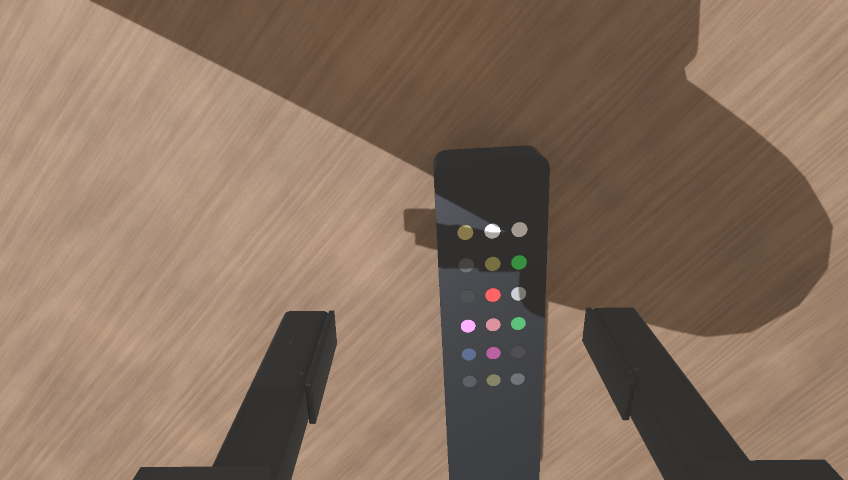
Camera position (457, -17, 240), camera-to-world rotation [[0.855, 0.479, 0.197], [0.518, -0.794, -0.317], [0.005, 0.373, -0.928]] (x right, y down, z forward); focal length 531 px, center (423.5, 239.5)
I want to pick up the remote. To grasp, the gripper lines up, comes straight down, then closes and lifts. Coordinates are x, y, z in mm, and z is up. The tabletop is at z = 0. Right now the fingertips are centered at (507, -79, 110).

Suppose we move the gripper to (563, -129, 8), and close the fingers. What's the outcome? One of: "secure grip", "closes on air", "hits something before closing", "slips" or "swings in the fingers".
secure grip

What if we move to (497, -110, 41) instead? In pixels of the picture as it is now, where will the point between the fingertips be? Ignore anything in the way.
(387, 285)

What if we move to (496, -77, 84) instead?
(427, 264)

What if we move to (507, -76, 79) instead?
(457, 271)

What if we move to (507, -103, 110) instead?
(416, 385)
